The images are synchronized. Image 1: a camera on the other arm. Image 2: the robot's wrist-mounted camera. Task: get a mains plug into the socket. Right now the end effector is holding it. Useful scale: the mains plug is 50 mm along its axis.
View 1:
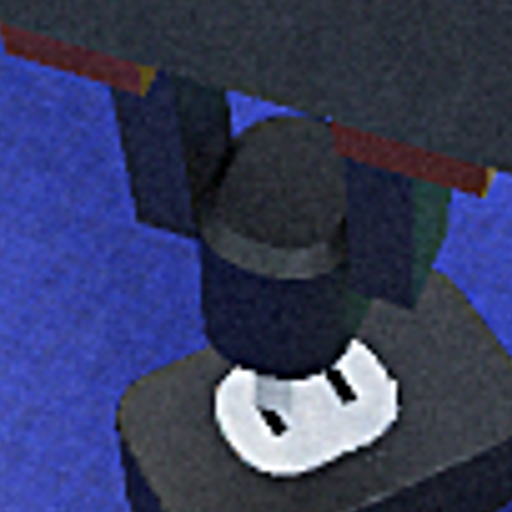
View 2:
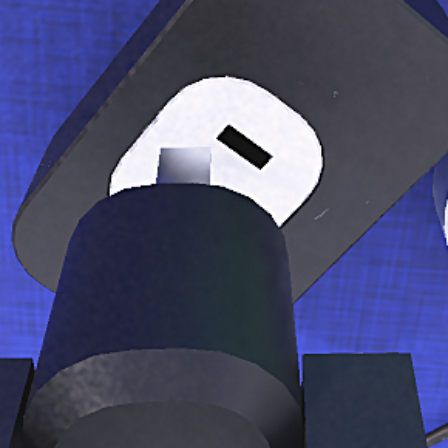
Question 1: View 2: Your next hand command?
Swing the mains plug's tail end 2° left, pivoting on its tip. Roll it 39° clockwise, as seen from its tail end. Shift the mains plug 3.2 mm right. Then guide it straight in.
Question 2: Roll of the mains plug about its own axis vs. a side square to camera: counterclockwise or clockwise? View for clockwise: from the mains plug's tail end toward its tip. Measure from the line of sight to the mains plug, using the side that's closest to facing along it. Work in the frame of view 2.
Counterclockwise
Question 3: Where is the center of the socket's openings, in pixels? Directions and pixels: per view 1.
(306, 401)
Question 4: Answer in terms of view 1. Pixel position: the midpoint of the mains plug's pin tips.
(288, 376)
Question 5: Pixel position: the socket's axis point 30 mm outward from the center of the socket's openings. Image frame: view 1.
(305, 285)
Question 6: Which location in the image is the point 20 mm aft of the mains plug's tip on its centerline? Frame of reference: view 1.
(289, 304)
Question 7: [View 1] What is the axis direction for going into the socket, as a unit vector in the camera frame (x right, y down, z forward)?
[0.03, 0.60, 0.80]
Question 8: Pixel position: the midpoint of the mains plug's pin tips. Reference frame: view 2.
(188, 194)
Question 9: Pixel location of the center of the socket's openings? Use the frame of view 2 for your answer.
(215, 180)
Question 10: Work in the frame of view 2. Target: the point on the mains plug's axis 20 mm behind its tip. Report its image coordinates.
(181, 288)
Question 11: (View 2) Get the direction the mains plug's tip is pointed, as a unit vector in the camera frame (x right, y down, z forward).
[-0.06, -0.51, 0.86]
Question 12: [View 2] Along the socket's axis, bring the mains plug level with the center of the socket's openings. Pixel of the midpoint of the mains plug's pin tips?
(191, 177)
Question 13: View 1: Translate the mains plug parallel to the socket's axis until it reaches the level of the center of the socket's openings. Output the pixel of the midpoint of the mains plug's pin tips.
(288, 392)
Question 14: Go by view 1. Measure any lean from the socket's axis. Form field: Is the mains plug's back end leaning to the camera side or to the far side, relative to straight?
The back end leans 2° to the camera side.
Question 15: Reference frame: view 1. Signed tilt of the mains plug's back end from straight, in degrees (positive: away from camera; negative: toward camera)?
-2°
